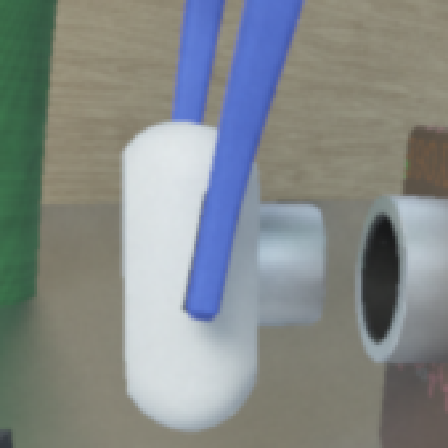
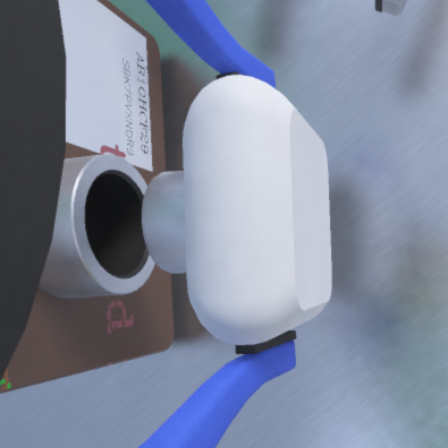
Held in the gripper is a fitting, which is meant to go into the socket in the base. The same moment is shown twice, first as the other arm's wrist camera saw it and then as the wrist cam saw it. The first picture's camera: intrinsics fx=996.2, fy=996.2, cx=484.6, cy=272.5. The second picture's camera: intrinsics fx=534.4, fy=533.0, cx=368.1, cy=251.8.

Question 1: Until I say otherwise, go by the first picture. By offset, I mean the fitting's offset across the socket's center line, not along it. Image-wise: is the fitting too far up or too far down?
Too far up
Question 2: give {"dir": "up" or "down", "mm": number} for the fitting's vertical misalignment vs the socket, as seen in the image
{"dir": "up", "mm": 2.4}
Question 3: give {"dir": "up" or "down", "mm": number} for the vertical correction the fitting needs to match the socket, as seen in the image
{"dir": "down", "mm": 2.4}
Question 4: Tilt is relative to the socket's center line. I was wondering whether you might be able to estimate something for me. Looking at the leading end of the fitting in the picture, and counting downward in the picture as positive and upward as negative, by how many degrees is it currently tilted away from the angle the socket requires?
-3°
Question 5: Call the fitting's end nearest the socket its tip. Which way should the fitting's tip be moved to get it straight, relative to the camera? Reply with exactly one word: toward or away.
away
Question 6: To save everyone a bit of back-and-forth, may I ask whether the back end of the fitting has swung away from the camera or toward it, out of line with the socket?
Away
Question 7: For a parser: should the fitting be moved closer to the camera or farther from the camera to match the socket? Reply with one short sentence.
It should be moved closer to the camera.
